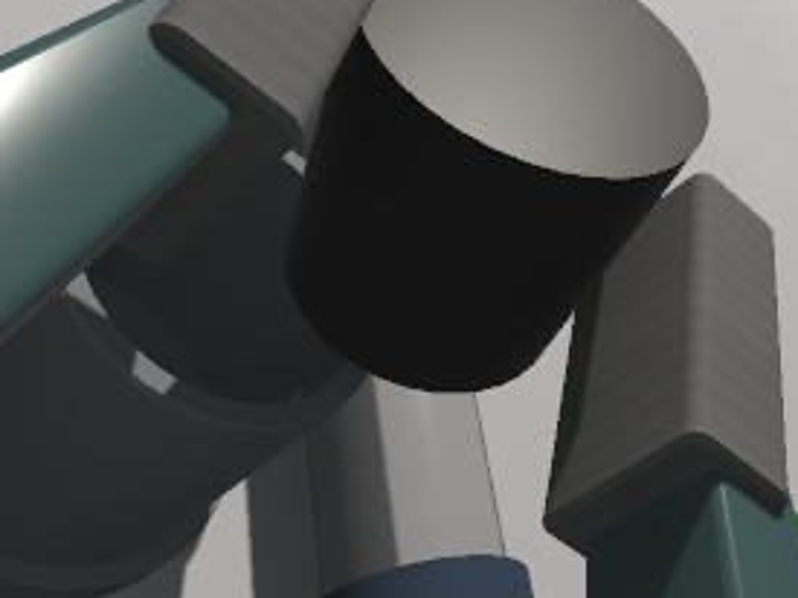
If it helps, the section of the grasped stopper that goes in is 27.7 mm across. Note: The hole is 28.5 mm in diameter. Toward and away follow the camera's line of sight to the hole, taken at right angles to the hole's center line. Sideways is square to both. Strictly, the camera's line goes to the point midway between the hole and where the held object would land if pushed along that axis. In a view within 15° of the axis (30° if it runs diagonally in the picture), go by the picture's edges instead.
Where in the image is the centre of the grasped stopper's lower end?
(425, 275)
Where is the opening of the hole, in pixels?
(232, 253)
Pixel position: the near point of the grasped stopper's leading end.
(347, 360)
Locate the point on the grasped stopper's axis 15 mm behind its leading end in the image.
(482, 159)
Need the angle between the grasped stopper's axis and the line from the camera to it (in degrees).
45
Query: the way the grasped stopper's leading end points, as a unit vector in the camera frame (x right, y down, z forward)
[-0.41, 0.72, 0.56]
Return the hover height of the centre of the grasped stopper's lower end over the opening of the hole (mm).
9
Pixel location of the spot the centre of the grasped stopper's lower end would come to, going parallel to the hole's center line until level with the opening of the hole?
(367, 321)
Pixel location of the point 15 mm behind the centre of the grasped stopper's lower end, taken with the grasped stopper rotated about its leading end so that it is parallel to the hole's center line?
(536, 188)
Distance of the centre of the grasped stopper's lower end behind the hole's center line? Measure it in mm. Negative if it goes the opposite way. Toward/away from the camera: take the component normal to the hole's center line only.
7
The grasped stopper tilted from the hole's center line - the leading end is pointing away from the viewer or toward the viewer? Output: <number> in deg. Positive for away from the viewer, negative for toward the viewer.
8
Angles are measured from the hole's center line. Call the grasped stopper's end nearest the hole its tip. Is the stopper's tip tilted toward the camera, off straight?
No.
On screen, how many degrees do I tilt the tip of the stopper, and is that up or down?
19°, up
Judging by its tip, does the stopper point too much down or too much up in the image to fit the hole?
down
